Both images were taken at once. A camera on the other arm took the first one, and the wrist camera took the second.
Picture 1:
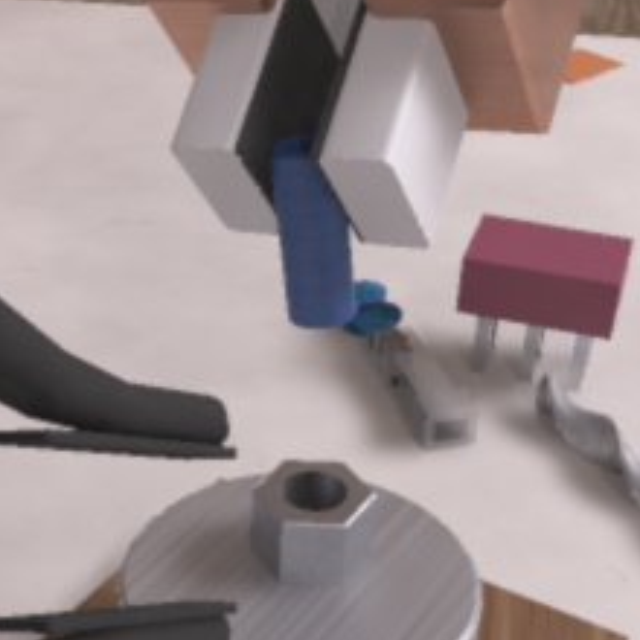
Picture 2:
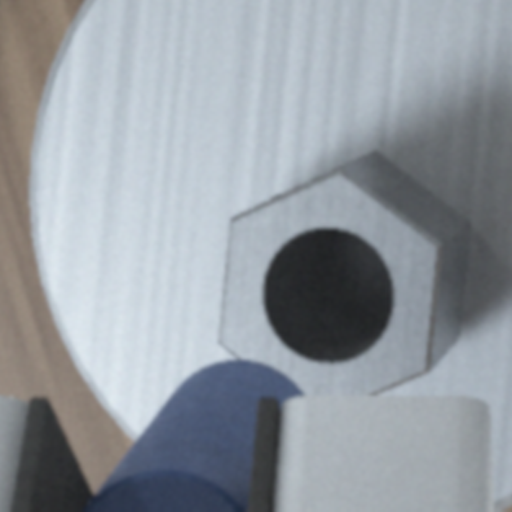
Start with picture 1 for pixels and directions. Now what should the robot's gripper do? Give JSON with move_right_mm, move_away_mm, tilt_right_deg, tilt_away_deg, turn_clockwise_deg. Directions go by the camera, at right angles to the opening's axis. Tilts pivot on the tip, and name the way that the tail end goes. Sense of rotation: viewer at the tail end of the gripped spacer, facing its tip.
{"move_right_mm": 0.4, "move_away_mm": -4.1, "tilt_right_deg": 8, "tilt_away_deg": -3, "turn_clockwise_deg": 0}
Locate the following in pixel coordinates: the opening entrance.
(314, 491)
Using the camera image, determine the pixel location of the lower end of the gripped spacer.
(322, 313)
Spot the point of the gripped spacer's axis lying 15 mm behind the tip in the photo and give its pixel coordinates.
(312, 219)
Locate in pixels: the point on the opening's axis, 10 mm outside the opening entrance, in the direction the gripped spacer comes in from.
(317, 440)
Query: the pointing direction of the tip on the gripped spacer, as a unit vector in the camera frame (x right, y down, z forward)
[0.10, 0.81, 0.58]
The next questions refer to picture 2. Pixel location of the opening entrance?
(327, 295)
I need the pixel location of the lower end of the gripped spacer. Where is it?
(237, 440)
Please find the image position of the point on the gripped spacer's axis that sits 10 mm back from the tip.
(212, 484)
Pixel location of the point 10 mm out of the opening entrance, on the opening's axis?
(294, 320)
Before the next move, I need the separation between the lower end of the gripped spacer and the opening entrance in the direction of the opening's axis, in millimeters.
30.4
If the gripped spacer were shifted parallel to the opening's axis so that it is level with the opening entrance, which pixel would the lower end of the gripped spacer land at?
(351, 341)
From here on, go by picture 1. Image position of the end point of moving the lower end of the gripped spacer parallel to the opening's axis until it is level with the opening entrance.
(313, 476)
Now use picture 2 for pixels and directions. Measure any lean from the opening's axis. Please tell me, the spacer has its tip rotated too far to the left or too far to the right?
Too far to the left.
